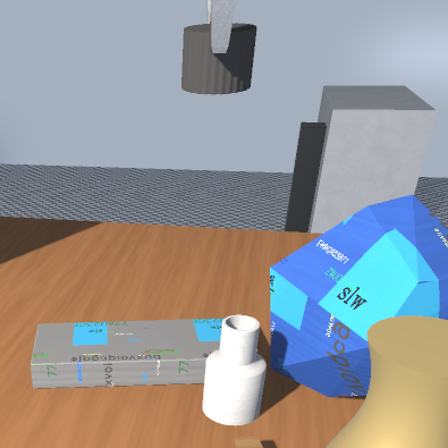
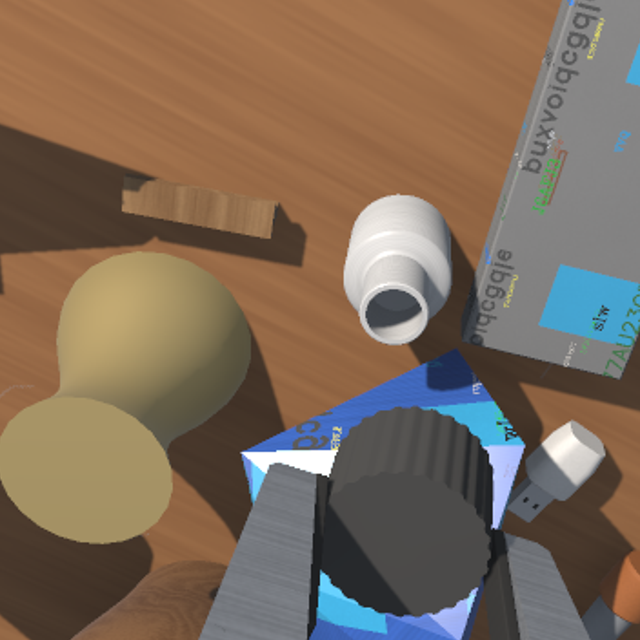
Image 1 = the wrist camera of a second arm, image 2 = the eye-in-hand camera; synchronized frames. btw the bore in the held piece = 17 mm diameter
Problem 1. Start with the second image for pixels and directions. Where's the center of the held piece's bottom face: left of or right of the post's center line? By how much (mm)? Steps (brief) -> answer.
Leading end at (412, 476), post at (394, 315)
Gap along the axis ≈ 84.3 mm
Pushed straight on, it lands at (422, 246)
Its miss has a component of 23.5 px right
Scale that way ≈ 4.7 px/mm
Offset = 23.5 / 4.7 = 5.0 mm
Answer: right, 5.0 mm
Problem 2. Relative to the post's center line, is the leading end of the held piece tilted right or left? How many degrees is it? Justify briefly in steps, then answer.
Leading end at (412, 476)
10 mm back along its center line: (405, 518)
If it were straight, that would be at (411, 520)
The difference has a component of 5.4 px left
At about 7.81 px/mm, that's 5.4 / 7.81 = 0.7 mm
Its back end leans asin(0.7 / 10) = 4° that way, so its leading end points right
Answer: right, 4 deg
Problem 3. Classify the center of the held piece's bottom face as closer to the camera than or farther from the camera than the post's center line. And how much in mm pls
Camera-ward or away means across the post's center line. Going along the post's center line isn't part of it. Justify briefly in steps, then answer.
The second image: leading end at (412, 476), post at (394, 315)
The first image: leading end at (215, 87), post at (241, 322)
Let g be the gap along the axis, d the offset away from the second image's camera, and s the offset to the right in the second image
s ≈ 5.0 mm
In the second image it looks 21.8 mm out along the axis: 0.44 g + 0.9 d - 0.02 s = 21.8
In the first image it looks 74.2 mm out along the axis: 0.89 g + 0.19 d + 0.41 s = 74.2
Solving: g = 84.7 mm, d = -17.1 mm
Answer: closer, 17.1 mm
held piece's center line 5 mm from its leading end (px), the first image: (216, 69)
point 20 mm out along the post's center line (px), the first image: (246, 276)
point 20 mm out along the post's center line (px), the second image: (390, 358)
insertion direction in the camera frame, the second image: [0.06, -0.46, 0.88]
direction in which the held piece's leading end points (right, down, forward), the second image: [0.13, -0.43, 0.89]
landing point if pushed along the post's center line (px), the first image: (198, 322)
